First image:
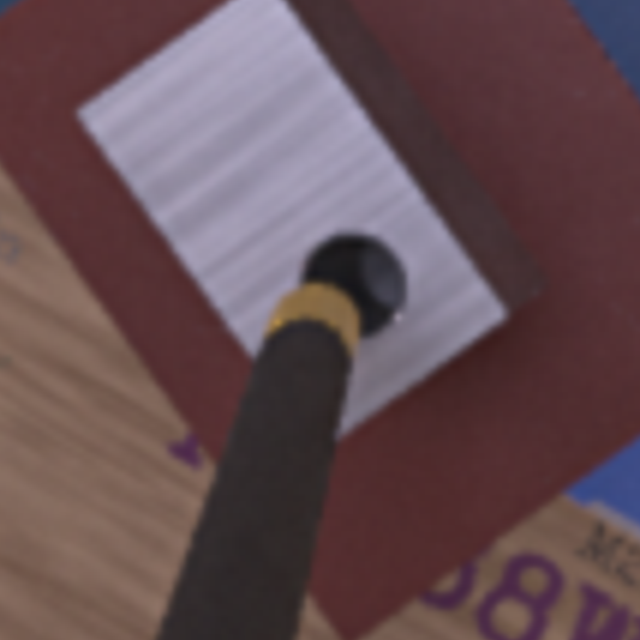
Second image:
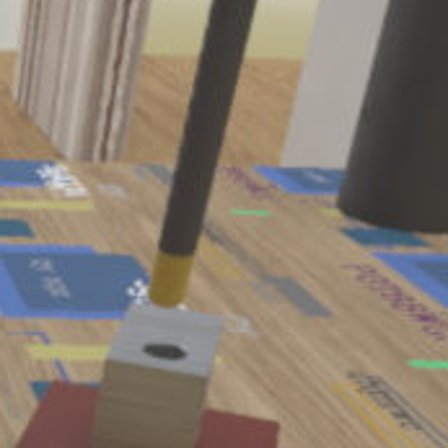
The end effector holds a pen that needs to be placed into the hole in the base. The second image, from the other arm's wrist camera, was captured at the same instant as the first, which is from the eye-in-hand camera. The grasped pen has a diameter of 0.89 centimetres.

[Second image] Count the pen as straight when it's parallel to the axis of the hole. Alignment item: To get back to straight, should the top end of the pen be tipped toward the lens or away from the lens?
The top end should be tipped 12° away from the lens.

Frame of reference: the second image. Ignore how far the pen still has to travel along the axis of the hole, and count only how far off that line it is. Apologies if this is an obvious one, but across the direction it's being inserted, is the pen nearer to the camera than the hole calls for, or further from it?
nearer

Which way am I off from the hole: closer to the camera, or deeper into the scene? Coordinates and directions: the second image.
Closer to the camera.

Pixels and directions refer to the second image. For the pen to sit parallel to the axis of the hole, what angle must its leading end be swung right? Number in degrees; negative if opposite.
2

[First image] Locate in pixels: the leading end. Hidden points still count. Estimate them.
(315, 325)

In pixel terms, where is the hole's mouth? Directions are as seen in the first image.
(352, 286)

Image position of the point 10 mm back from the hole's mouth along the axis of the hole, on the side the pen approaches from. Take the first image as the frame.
(331, 295)

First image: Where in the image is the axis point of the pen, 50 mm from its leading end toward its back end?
(272, 478)

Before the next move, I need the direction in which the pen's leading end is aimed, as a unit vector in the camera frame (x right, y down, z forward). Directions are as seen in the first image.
[-0.16, -0.15, 0.98]

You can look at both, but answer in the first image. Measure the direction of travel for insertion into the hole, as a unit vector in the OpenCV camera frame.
[-0.01, -0.01, 1.00]

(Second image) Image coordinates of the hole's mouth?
(165, 350)

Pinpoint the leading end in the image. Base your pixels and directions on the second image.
(164, 300)

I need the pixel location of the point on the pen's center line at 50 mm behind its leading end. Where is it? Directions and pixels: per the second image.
(210, 104)

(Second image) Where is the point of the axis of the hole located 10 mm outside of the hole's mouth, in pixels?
(172, 313)

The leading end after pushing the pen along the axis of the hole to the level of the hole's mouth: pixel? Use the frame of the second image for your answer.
(154, 351)

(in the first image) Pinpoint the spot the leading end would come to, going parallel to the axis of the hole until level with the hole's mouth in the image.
(343, 312)

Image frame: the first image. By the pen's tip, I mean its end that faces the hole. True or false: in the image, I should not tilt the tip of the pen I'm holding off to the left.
True

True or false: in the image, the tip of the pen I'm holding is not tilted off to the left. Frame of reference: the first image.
False
